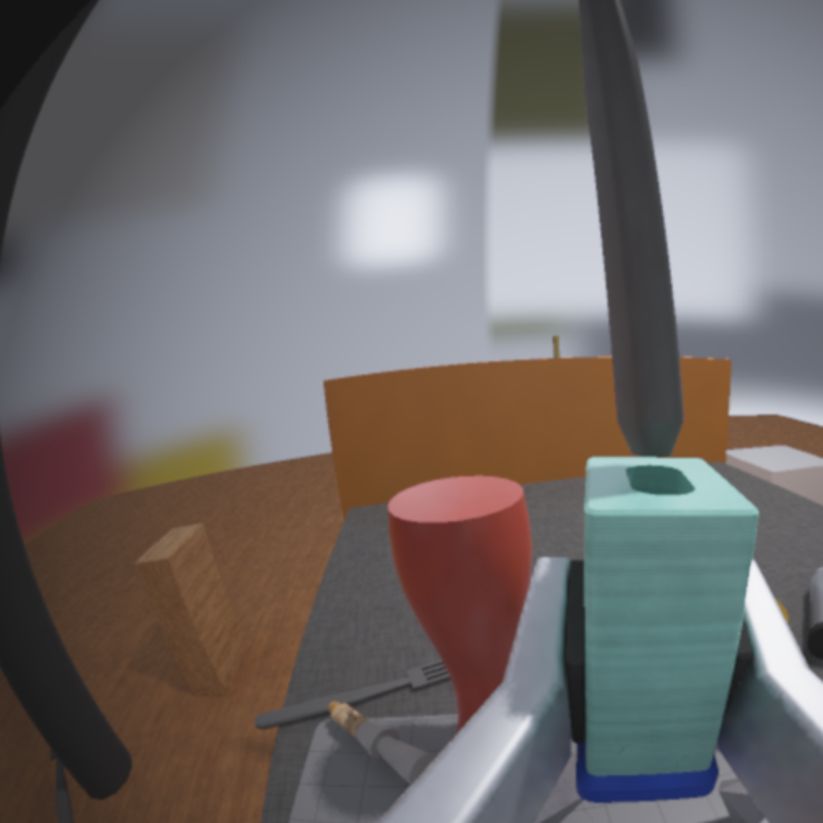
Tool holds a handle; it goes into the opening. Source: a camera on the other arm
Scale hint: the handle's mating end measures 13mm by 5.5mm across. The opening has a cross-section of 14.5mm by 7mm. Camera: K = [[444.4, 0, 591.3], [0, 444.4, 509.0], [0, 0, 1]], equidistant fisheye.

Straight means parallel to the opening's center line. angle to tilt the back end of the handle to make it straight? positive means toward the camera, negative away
+4°
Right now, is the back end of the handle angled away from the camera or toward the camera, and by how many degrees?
Away from the camera, 4 degrees
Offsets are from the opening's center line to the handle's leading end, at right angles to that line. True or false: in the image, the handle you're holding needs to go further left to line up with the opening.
False
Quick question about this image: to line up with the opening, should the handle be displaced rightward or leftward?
It should be displaced rightward.
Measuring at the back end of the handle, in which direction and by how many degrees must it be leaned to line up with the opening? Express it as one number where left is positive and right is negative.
-5°
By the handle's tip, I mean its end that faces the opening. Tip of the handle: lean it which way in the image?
Left
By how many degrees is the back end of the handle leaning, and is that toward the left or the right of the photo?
5°, toward the left.
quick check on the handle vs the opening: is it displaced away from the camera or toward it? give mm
away from the camera, 2.1 mm
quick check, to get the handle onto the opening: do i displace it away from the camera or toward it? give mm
toward the camera, 2.1 mm
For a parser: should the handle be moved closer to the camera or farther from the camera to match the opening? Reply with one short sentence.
It should be moved closer to the camera.
